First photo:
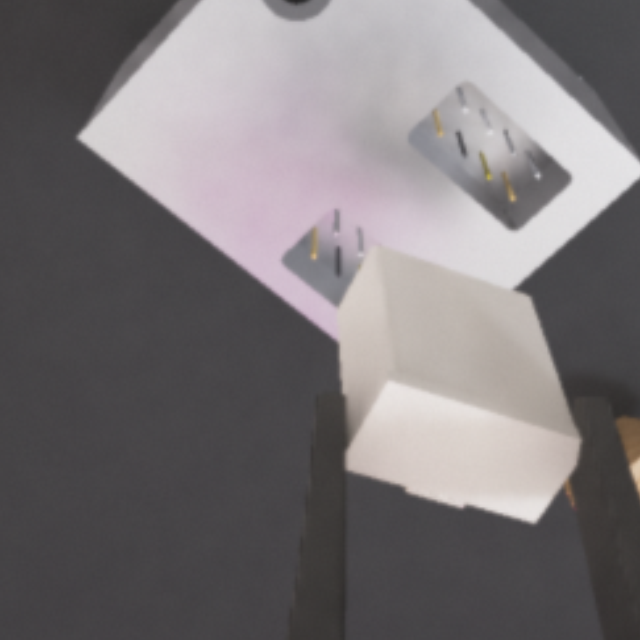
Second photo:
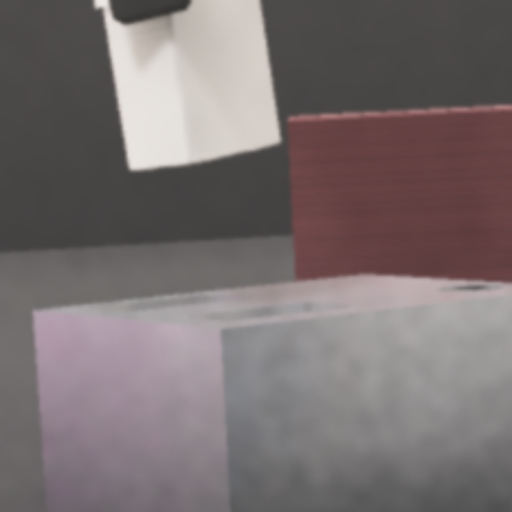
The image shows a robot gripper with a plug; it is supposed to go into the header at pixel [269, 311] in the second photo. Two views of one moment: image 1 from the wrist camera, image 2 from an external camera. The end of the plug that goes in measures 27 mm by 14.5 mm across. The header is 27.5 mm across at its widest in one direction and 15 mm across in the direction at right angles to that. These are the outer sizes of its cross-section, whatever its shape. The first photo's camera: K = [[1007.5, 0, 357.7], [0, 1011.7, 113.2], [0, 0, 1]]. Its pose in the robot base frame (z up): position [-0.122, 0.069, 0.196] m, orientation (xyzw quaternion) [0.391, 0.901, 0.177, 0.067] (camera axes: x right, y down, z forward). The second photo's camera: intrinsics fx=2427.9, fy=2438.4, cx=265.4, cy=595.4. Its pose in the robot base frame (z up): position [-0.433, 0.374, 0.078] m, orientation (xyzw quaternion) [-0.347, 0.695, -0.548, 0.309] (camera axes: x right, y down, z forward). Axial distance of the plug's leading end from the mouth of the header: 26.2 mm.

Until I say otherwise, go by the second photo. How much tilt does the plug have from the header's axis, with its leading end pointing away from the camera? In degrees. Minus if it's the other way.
1

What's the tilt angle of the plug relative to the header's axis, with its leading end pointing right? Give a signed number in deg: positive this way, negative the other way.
6

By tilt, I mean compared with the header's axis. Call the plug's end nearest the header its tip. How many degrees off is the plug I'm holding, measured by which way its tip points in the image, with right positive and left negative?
6°

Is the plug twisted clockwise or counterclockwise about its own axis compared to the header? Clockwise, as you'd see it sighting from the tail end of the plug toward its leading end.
Counterclockwise

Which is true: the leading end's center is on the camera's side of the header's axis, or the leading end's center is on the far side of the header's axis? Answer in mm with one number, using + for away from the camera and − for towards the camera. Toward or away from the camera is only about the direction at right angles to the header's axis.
14.2

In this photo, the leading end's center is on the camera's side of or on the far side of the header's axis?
Far side

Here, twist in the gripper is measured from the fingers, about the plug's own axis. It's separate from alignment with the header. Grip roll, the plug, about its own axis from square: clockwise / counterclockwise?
Clockwise
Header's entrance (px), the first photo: (490, 158)
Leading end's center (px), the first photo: (434, 306)
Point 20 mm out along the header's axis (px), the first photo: (509, 212)
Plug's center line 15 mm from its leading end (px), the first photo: (448, 373)
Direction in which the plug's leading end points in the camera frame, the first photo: [-0.06, -0.46, 0.89]
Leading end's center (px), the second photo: (206, 156)
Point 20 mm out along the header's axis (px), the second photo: (263, 193)
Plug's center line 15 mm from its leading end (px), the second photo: (192, 70)
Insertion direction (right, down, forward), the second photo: [0.05, 0.98, 0.21]
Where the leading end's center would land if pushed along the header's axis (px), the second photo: (214, 306)
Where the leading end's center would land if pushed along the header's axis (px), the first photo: (421, 224)

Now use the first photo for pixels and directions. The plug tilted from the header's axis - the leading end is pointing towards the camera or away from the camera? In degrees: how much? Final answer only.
6 degrees towards
